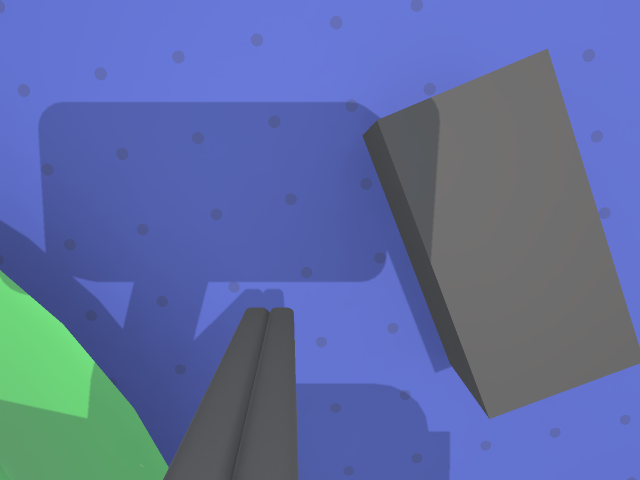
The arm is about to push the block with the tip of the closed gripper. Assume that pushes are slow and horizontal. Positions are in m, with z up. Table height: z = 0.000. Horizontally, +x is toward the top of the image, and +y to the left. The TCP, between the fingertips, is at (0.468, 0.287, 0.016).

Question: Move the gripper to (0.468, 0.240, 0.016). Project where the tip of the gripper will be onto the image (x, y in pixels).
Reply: (497, 334)

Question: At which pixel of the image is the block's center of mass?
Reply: (488, 237)

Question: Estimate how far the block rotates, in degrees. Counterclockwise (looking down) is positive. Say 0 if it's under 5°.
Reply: 25
